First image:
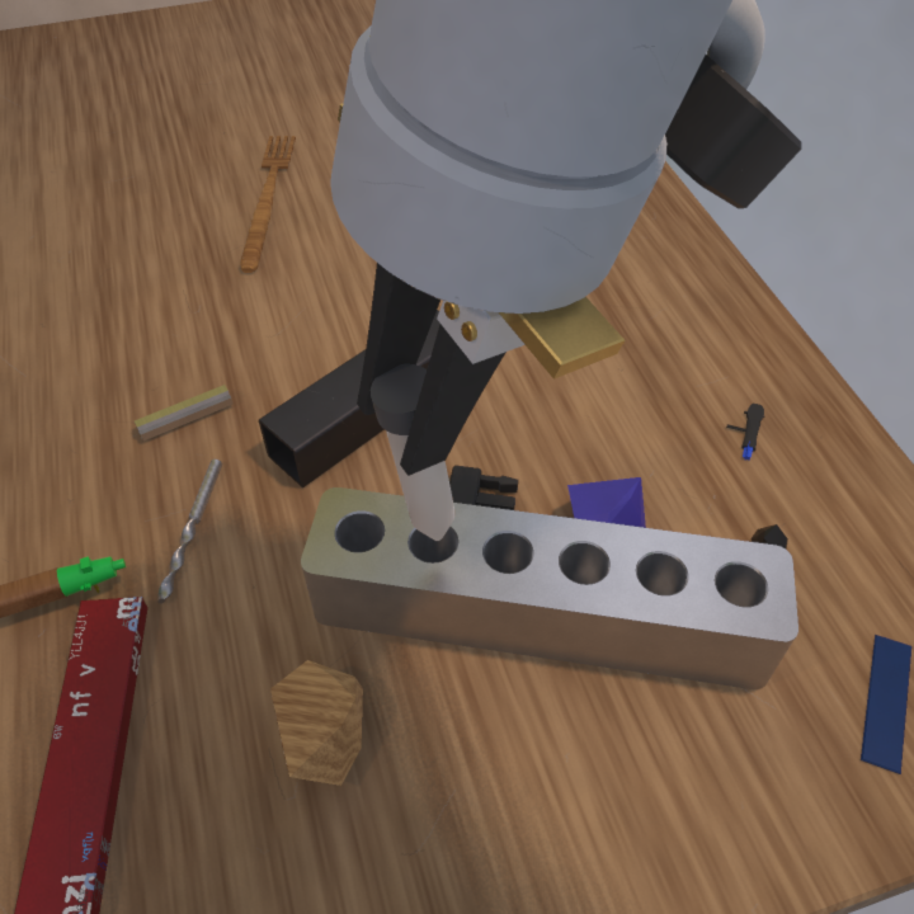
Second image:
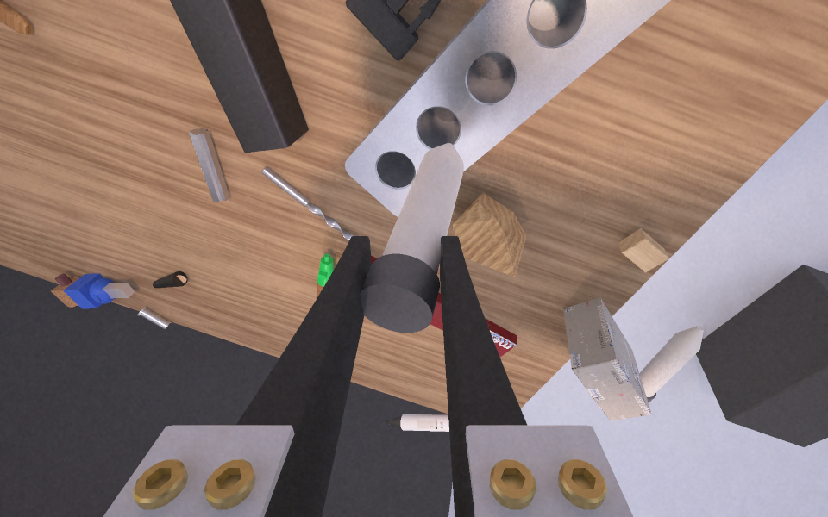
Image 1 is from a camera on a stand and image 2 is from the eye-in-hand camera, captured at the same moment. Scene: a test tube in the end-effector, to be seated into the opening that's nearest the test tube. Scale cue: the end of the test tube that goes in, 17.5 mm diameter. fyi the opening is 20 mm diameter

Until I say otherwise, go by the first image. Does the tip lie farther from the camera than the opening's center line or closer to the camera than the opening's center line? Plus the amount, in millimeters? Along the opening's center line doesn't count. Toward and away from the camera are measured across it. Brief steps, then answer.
The first image: tip at [437, 536], opening at [433, 541]
The second image: tip at [449, 147], opening at [438, 129]
Let g be the gap along the axis, d the offset away from the first image's camera, and s the offset to the right in the first image
s ≈ 1.9 mm
In the first image it looks 2.1 mm out along the axis: 0.55 g + 0.83 d = 2.1
In the second image it looks 7.4 mm across the axis (right is positive): -0.98 d + 0.18 s = 7.4
Solving: g = 14.7 mm, d = -7.2 mm
Answer: Closer, 7.2 mm

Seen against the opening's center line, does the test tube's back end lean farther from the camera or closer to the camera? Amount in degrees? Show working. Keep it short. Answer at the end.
If it were straight, the test tube would be seen about 34° from end-on
It's seen about 33° from end-on
Its back end leans 34 - 33 = 1° closer to the camera, so its tip points farther from the camera
Answer: Closer, 1°

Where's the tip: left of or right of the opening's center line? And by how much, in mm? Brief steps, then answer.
Tip at [437, 536], opening at [433, 541]
Gap along the axis ≈ 14.7 mm
Pushed straight in, it lands at [438, 555]
Its miss has a component of 4.7 px right
Scale that way ≈ 2.4 px/mm
Offset = 4.7 / 2.4 = 2.0 mm
Answer: Right, 2.0 mm

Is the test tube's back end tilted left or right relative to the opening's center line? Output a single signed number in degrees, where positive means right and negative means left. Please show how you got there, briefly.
Tip at [437, 536]
50 mm back along its center line: [420, 461]
If it were straight, that would be at [435, 457]
The difference has a component of 15.1 px left
At about 2.8 px/mm, that's 15.1 / 2.8 = 5.4 mm
Its back end leans asin(5.4 / 50) = 6° that way, so its tip points right
Answer: -6

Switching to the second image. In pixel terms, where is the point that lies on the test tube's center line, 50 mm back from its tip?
[425, 218]

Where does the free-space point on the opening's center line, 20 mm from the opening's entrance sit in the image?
[431, 146]

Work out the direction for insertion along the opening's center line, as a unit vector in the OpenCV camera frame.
[0.18, -0.62, 0.77]

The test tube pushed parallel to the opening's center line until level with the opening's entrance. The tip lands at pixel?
[453, 135]
